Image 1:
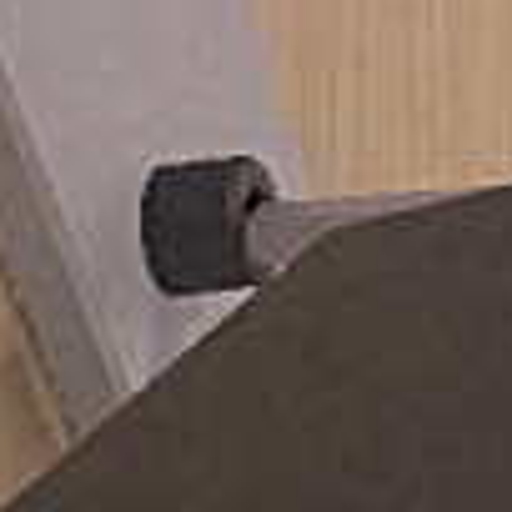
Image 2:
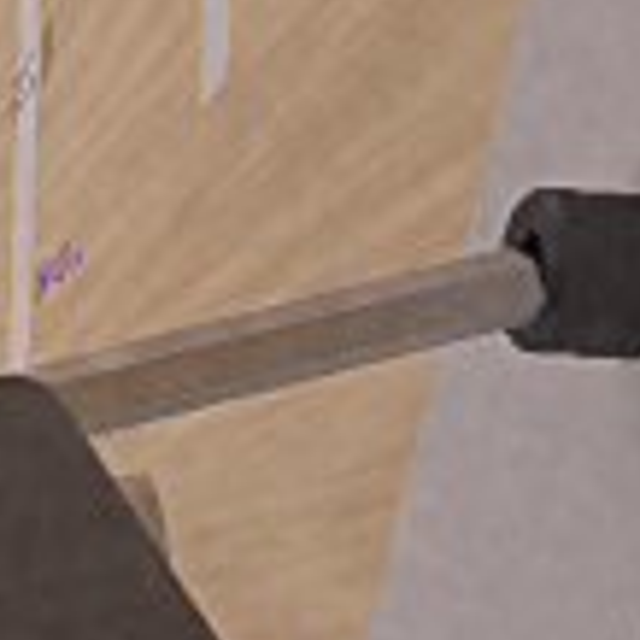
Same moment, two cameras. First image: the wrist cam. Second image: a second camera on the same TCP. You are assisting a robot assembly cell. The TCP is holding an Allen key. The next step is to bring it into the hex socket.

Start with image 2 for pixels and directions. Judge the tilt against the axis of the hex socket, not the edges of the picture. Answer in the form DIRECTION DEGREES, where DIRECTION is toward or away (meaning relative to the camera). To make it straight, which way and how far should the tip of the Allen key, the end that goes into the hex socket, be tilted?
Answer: toward 14
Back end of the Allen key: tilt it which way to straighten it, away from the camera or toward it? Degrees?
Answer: Away from the camera, 14°
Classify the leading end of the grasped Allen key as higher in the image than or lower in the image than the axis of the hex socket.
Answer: lower
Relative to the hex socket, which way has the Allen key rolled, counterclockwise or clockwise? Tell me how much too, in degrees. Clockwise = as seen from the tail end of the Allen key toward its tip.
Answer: 0°
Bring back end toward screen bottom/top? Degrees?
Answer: Toward screen top, 16°
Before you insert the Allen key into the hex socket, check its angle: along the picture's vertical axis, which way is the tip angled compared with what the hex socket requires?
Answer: Up
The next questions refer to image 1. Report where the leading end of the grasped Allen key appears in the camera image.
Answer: (262, 235)
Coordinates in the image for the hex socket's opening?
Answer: (259, 220)
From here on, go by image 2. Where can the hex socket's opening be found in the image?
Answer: (525, 269)
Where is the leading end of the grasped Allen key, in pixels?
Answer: (523, 284)
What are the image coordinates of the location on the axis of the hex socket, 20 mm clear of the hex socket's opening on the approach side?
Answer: (136, 244)
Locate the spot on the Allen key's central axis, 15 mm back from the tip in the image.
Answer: (259, 351)
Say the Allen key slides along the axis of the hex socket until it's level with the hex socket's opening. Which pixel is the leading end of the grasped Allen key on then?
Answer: (537, 285)
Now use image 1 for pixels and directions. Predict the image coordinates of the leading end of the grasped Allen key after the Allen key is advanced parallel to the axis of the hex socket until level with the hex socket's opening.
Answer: (251, 236)
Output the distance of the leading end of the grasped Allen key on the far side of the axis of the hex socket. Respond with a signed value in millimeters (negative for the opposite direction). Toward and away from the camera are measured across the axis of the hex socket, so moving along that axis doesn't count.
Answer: -2
